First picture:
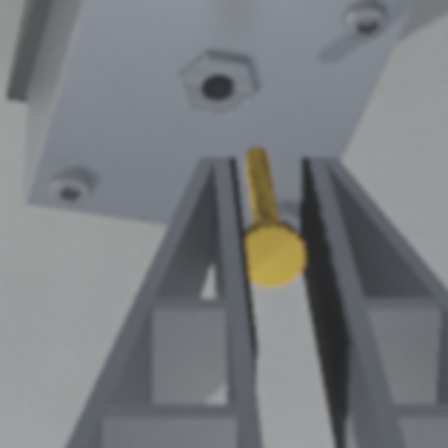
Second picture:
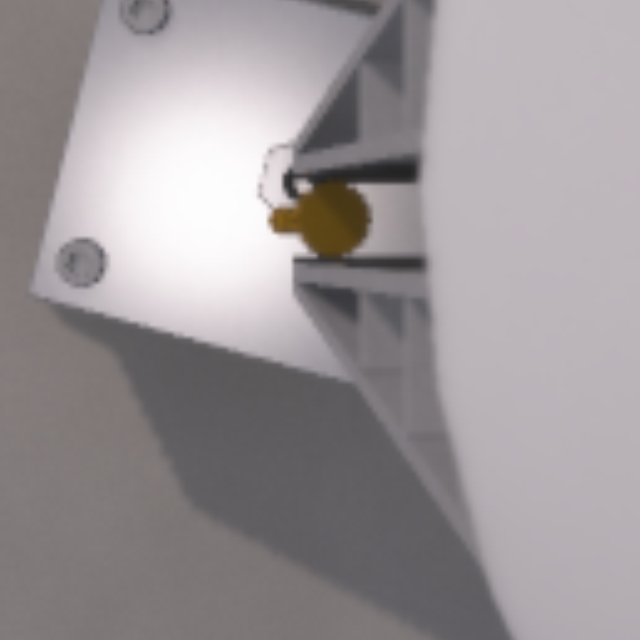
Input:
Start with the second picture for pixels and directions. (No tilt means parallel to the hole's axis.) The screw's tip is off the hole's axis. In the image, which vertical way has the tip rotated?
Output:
Down

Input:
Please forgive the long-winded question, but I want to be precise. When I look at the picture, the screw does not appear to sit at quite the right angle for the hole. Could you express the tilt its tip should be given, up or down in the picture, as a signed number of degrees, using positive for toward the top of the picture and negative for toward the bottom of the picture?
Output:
+3°

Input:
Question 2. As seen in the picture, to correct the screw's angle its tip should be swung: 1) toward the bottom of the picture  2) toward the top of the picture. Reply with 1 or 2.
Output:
2

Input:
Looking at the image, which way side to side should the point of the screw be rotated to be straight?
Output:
Right

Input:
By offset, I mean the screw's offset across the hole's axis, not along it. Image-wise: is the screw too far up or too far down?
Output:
Too far down

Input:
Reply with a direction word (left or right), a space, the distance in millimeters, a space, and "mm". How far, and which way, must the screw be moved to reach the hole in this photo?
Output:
right 1.1 mm

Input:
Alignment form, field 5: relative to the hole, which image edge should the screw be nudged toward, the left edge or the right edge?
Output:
Right edge

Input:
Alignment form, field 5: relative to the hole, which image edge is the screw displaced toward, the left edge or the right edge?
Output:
Left edge
